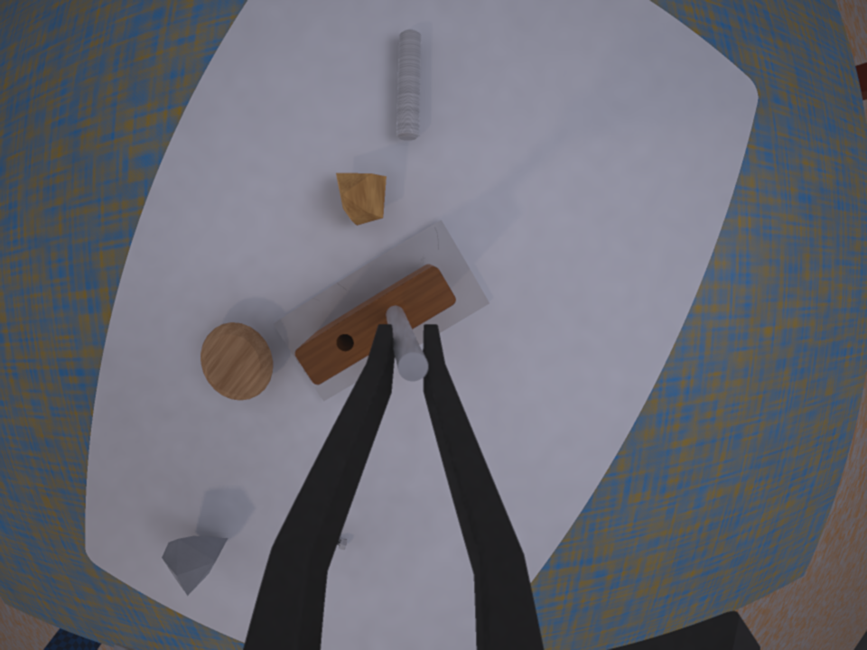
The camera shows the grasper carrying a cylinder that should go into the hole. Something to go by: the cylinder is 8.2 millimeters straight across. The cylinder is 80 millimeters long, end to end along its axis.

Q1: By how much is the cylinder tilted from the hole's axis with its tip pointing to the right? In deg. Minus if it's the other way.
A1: -5
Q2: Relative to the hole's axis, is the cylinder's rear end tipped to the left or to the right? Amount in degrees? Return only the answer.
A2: 5° right
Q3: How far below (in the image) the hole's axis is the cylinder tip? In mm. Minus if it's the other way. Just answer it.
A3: -14
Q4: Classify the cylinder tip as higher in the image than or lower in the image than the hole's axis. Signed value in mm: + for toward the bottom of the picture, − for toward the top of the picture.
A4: -14
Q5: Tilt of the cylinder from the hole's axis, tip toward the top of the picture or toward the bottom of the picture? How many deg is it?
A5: 2° up
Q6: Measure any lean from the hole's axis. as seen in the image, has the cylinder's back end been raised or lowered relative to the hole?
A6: it's been lowered.
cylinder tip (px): (395, 314)
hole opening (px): (345, 342)
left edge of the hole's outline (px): (336, 342)
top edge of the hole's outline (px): (344, 333)
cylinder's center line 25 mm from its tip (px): (399, 325)
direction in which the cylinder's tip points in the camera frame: [-0.15, -0.20, 0.97]
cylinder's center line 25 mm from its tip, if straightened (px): (393, 323)
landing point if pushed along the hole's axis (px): (395, 312)
